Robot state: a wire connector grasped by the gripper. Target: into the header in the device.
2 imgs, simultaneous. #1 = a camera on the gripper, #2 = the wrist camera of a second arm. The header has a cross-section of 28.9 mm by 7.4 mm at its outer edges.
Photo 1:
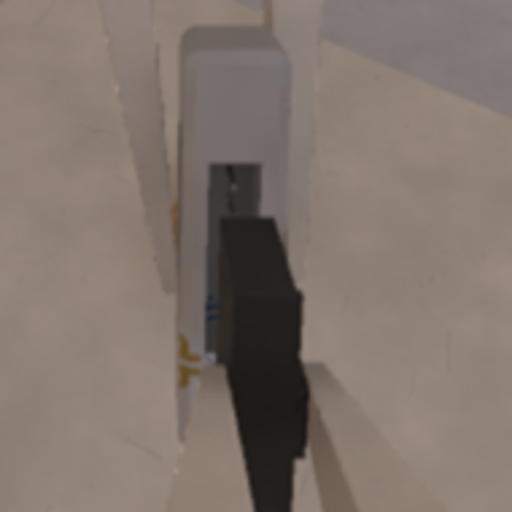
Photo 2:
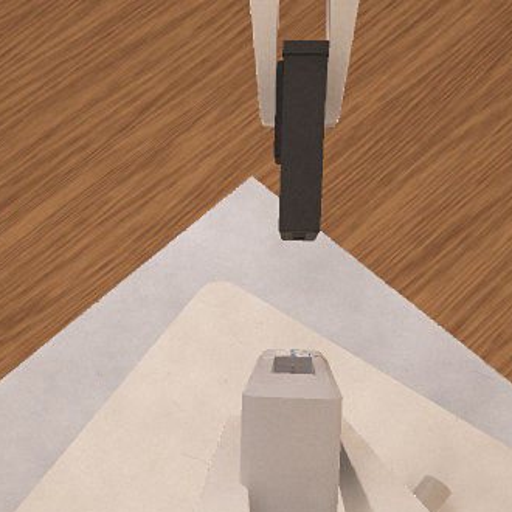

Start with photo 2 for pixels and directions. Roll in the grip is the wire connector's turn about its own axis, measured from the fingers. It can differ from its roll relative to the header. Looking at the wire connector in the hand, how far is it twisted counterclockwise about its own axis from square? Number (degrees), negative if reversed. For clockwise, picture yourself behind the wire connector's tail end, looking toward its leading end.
-2

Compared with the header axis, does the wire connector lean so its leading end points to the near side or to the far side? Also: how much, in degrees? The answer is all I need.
0°
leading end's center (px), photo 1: (243, 321)
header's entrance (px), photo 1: (232, 260)
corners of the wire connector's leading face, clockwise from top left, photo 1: (219, 216), (274, 216), (265, 421), (214, 421)
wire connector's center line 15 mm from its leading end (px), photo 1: (252, 370)
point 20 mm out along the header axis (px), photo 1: (242, 313)
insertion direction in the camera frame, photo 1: [-0.02, -0.39, 0.92]
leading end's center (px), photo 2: (298, 236)
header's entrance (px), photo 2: (293, 364)
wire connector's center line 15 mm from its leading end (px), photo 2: (301, 150)
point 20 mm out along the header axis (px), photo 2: (297, 253)
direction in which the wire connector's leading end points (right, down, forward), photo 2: [-0.02, 0.99, 0.13]
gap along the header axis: 23 mm
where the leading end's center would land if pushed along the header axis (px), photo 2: (294, 364)
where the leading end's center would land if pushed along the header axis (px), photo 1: (231, 260)
